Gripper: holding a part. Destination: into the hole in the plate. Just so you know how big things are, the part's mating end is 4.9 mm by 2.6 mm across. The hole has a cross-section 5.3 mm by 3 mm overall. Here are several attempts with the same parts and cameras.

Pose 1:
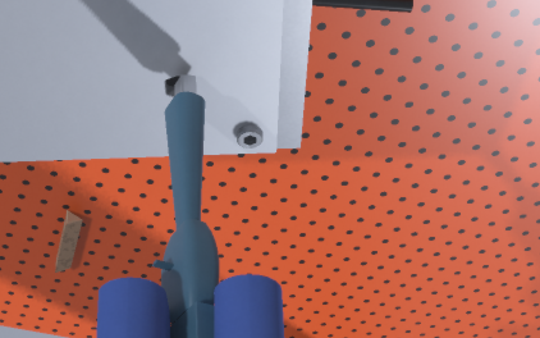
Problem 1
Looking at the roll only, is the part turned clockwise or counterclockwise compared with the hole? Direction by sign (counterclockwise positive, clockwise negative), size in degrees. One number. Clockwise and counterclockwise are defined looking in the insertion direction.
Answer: -30
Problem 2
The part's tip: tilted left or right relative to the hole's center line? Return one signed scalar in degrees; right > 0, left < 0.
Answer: -1
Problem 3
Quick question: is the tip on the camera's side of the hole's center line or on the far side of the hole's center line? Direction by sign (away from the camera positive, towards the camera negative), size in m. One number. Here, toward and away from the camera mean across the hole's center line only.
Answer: -0.0025
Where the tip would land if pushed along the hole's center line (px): (184, 77)
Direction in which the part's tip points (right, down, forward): [-0.04, -0.90, 0.44]

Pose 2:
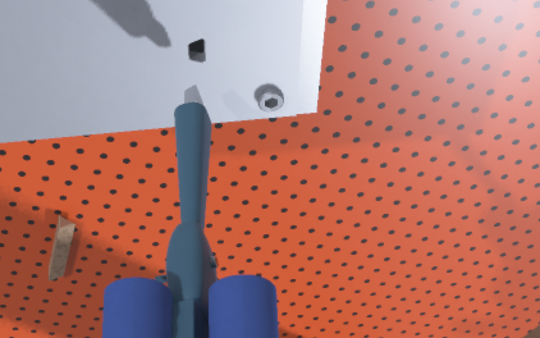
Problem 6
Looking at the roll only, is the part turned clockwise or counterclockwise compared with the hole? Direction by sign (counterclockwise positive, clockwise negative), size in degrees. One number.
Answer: 14
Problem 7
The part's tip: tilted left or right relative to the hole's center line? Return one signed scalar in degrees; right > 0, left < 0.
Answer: 5
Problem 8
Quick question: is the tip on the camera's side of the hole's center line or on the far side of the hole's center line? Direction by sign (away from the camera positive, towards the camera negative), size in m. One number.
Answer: 0.0029
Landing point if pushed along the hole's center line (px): (189, 65)
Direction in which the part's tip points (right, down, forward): [-0.01, -0.87, 0.50]

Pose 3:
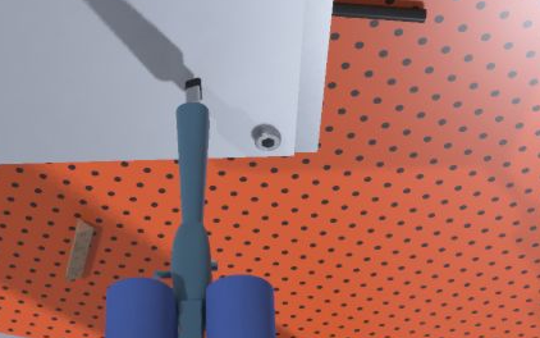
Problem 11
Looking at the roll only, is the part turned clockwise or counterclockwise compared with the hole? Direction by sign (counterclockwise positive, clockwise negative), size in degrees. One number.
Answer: 0
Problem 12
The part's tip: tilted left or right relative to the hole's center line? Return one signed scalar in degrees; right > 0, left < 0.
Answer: 0
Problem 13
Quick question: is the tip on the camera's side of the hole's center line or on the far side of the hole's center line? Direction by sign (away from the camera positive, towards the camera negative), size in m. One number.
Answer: 0.0000
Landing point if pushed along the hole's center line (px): (193, 89)
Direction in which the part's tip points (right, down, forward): [-0.01, -0.87, 0.50]

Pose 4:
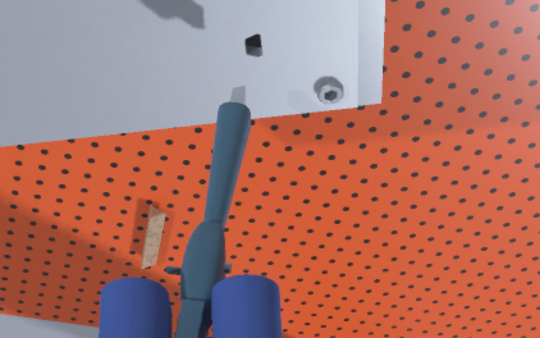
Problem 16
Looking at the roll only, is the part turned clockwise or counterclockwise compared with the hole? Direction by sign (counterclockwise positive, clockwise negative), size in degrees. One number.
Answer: -6
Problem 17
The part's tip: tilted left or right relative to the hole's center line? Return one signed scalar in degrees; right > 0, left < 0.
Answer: 9
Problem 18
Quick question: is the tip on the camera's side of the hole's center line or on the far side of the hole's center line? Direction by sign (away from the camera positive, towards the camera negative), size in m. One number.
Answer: 0.0016
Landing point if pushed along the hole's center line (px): (237, 54)
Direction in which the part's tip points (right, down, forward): [0.15, -0.86, 0.49]

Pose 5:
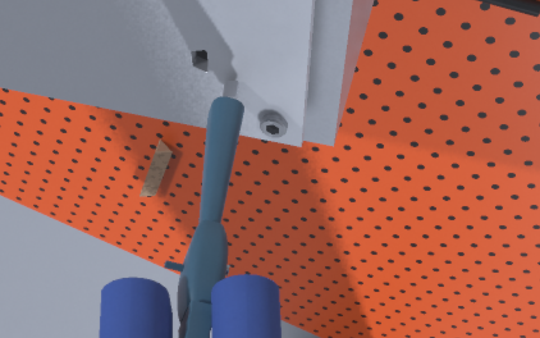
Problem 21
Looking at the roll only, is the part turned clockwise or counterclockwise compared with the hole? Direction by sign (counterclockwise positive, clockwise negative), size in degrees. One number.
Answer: -16
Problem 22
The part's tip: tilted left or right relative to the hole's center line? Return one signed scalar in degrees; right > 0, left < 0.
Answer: -8
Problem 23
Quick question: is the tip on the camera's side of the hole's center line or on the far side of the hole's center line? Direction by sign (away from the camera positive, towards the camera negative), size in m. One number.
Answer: 0.0025
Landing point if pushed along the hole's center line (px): (231, 83)
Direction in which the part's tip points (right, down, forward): [0.11, -0.88, 0.46]

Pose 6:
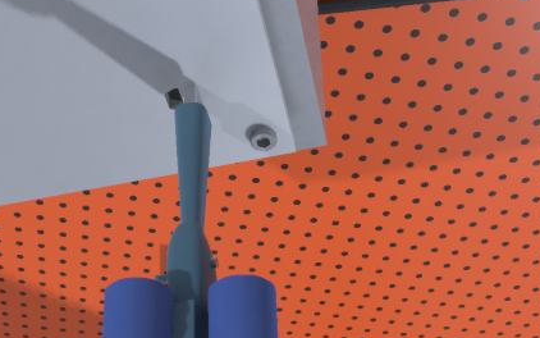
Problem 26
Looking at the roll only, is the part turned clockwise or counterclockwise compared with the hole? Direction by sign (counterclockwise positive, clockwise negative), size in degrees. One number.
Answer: -1
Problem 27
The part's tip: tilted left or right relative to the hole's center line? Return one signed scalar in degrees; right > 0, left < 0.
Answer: -2
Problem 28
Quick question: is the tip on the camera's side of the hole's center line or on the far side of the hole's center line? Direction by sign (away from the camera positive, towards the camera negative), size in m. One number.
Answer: -0.0019
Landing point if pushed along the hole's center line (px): (193, 94)
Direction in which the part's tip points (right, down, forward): [-0.01, -0.87, 0.50]
